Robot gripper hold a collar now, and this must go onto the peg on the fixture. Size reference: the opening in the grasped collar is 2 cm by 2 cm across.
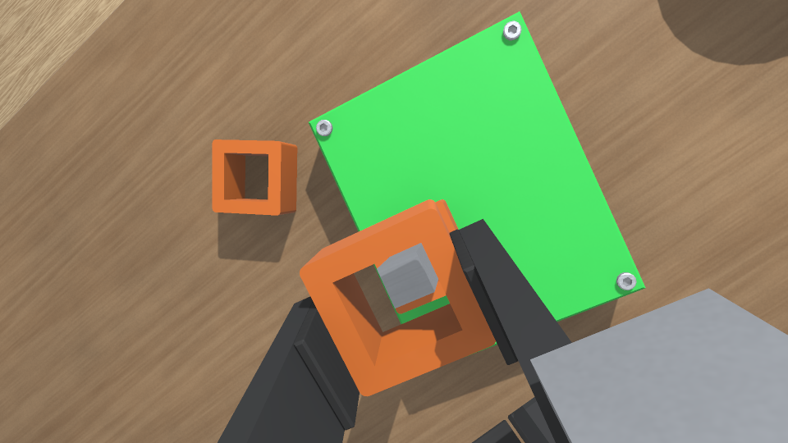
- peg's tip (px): (405, 280)
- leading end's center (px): (401, 281)
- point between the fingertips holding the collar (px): (405, 298)
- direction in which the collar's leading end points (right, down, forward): [0.07, -0.15, 0.99]
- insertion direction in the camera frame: [0.16, -0.08, 0.98]
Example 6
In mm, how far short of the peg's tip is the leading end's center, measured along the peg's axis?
Can't tell exactly from nearly end-on: roughly 2 to 15 mm. A side view would help.
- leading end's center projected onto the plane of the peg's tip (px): (407, 272)
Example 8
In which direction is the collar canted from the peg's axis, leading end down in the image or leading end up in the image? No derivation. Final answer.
up
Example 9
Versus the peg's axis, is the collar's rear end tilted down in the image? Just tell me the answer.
yes
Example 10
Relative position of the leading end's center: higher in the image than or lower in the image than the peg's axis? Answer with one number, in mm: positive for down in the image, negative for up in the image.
-2
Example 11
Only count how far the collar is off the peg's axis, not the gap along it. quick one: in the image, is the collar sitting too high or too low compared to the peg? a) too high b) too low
a
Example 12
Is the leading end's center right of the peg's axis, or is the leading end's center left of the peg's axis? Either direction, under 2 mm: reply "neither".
neither
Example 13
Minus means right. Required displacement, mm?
1 mm
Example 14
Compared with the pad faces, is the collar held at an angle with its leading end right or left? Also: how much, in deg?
0°
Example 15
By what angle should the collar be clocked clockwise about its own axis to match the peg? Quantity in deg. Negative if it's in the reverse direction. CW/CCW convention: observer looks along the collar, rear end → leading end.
0
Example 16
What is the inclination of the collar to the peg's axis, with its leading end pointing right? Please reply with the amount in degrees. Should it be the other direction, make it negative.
-5
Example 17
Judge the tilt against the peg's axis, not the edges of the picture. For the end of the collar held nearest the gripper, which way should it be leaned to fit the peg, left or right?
left
